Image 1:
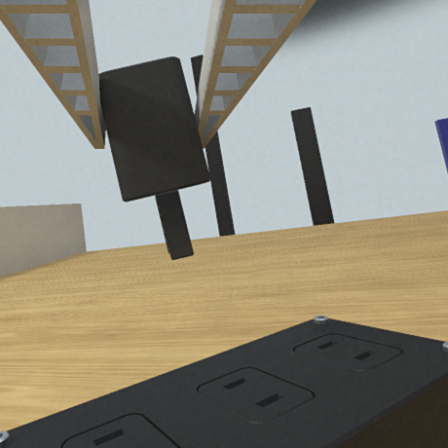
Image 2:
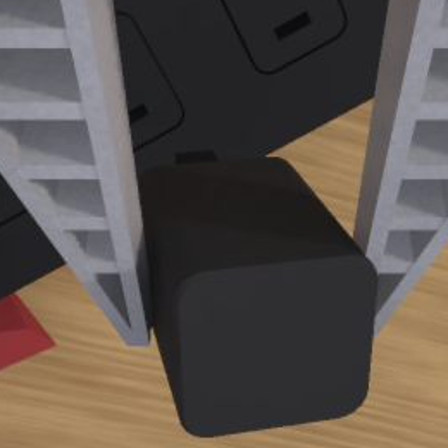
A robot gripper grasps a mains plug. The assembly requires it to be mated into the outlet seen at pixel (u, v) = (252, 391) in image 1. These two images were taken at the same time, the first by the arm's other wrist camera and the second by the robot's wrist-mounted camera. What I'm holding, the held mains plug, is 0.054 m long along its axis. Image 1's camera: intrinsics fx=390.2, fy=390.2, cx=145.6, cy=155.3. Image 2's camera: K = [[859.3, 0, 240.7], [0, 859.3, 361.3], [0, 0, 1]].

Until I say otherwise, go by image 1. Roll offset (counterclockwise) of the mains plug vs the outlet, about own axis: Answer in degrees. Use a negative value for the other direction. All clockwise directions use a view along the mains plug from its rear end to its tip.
-27
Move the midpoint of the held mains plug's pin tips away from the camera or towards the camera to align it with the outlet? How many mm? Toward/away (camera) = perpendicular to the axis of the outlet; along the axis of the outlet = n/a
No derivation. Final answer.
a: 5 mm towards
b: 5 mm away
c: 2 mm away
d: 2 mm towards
a
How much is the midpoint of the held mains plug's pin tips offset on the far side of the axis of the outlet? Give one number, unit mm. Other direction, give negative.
5
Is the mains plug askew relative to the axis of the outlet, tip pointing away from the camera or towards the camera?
Away
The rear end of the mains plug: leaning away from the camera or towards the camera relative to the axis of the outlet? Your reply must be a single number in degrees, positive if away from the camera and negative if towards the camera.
-3
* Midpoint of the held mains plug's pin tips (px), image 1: (180, 254)
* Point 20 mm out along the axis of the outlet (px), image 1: (238, 310)
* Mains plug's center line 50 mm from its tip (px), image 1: (140, 89)
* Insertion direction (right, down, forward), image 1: [0.14, 0.98, -0.15]
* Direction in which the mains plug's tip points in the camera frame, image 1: [0.23, 0.97, -0.11]
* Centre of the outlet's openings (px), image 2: (114, 90)
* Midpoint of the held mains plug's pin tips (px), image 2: (194, 190)
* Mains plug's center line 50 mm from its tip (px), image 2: (269, 335)
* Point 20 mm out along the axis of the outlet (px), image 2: (116, 123)
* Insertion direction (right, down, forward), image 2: [-0.14, -0.56, 0.82]
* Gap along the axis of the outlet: 36 mm
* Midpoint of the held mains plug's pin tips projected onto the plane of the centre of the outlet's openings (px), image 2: (178, 121)
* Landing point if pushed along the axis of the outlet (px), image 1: (200, 386)
